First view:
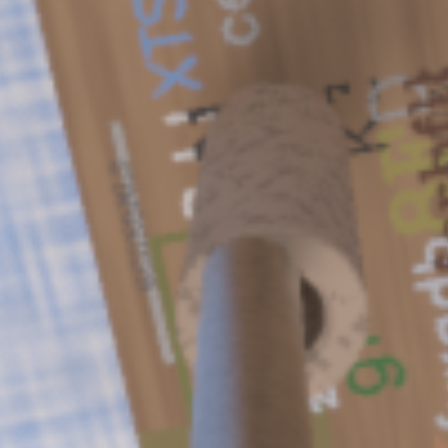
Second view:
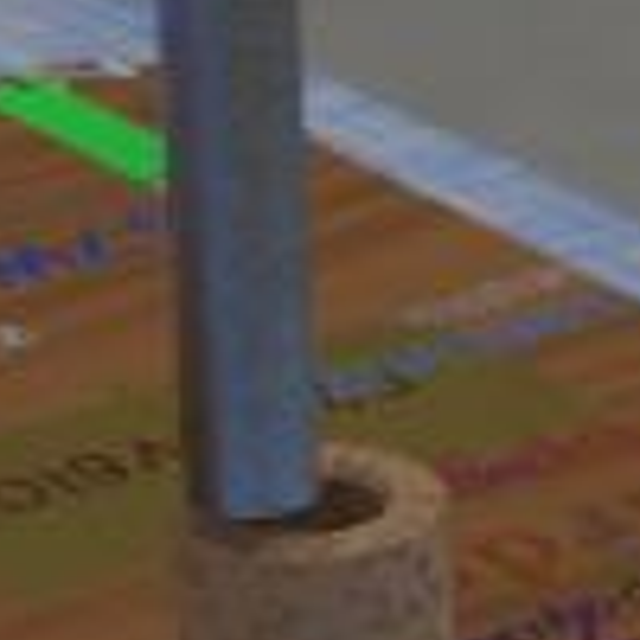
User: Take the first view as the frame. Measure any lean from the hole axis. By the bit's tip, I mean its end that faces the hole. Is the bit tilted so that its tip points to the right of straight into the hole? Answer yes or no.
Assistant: no
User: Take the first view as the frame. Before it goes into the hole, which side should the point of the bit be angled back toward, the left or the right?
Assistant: It should be angled back toward the right.
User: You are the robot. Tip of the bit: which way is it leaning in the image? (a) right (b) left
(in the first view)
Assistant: b
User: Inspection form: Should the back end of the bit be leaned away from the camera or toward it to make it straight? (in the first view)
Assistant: The back end should be leaned 1.6° toward the camera.
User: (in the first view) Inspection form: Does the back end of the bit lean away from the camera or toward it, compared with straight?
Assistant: The back end leans 1.6° away from the camera.
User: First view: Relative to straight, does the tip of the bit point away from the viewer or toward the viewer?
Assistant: toward
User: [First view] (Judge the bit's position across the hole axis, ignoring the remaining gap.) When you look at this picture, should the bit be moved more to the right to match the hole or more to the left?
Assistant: right
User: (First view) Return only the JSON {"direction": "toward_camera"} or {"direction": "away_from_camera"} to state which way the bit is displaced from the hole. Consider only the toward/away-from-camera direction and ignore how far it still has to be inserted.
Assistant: {"direction": "toward_camera"}
